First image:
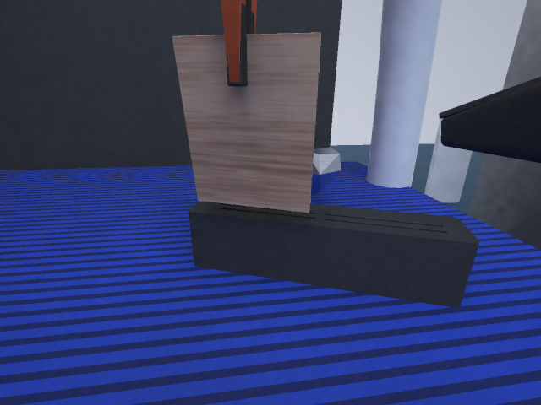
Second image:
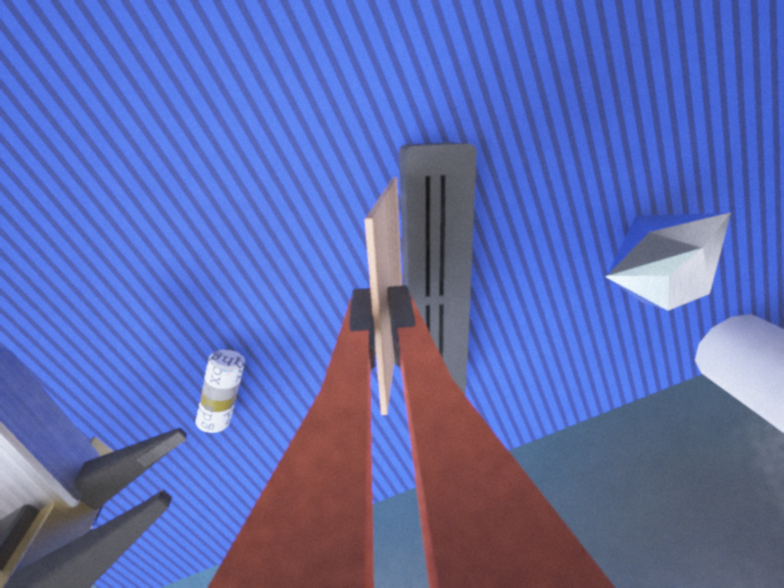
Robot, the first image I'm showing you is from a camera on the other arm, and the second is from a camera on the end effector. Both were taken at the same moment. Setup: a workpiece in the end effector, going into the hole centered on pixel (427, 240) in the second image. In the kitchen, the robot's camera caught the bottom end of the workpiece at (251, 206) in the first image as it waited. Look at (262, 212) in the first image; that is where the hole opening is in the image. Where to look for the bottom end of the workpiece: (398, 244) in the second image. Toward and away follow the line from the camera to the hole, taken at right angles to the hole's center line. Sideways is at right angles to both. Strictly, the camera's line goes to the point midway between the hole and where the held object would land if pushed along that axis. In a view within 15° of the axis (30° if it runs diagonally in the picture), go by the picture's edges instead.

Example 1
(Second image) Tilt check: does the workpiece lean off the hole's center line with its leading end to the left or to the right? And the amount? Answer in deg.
8 deg right
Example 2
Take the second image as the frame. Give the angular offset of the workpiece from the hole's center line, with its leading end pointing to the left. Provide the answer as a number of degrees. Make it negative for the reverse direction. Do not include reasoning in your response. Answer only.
-8
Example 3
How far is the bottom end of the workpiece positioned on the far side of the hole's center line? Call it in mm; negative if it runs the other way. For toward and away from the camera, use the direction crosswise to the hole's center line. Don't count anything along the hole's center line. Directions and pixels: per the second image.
-7.6
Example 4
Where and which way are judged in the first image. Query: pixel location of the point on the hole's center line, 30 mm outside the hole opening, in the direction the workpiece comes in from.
(262, 167)
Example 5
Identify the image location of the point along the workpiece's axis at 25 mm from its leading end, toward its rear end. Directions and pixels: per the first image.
(249, 166)
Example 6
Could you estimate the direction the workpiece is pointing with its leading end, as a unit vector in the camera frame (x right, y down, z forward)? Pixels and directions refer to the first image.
[0.01, 0.87, 0.48]
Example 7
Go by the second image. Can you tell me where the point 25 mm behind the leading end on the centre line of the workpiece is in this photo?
(394, 260)
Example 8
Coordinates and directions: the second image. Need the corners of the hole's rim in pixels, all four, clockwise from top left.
(425, 176), (430, 176), (430, 296), (426, 296)
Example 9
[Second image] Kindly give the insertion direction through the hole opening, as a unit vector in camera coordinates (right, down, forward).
[-0.07, -0.39, 0.92]
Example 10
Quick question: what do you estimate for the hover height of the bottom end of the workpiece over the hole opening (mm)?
10.7
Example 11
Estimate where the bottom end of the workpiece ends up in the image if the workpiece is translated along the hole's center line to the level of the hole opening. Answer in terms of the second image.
(396, 239)
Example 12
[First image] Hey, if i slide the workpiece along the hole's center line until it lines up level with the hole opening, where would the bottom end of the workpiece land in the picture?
(252, 222)
